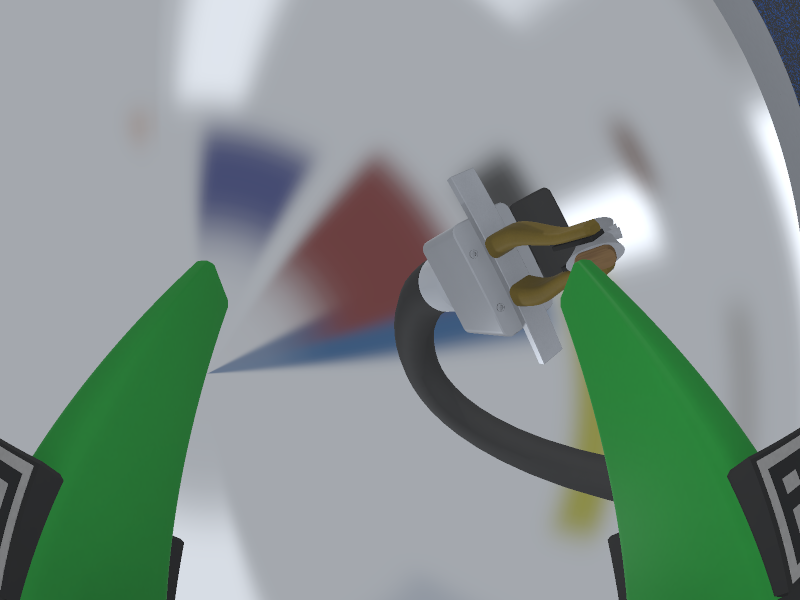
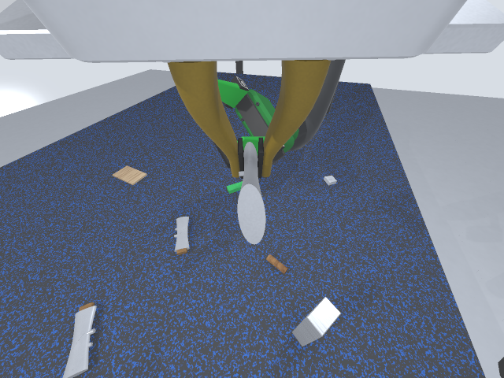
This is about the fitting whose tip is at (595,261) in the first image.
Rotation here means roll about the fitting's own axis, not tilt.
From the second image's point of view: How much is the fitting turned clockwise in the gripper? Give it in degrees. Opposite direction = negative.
-4

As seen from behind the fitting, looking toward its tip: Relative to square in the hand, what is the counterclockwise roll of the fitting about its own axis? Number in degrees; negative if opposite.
4
